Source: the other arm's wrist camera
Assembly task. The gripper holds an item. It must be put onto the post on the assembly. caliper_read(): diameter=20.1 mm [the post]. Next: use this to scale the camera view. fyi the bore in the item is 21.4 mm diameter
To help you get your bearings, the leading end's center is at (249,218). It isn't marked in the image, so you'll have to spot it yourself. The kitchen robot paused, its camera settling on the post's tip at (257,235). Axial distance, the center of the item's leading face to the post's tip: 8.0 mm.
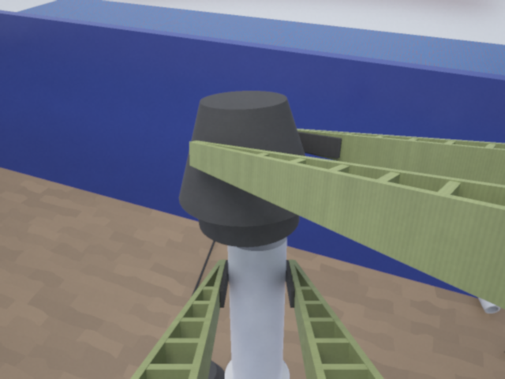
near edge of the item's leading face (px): (248,247)
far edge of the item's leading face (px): (249,196)
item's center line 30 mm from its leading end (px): (244,127)
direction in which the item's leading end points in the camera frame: [0.03, 0.90, 0.44]
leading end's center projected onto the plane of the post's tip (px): (249,240)
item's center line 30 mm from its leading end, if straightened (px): (248,125)
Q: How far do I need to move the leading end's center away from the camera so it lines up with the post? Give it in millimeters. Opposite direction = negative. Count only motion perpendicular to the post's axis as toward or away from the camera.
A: 3.5
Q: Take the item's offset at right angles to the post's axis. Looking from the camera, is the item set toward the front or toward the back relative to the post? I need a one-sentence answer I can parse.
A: It is set toward the front.
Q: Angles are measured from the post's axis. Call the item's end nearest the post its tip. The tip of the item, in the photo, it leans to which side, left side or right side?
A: right
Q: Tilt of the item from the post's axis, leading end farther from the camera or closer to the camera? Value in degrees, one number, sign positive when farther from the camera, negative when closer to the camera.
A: 4
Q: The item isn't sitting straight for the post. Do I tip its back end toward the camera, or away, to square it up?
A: Away
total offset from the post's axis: 4.4 mm
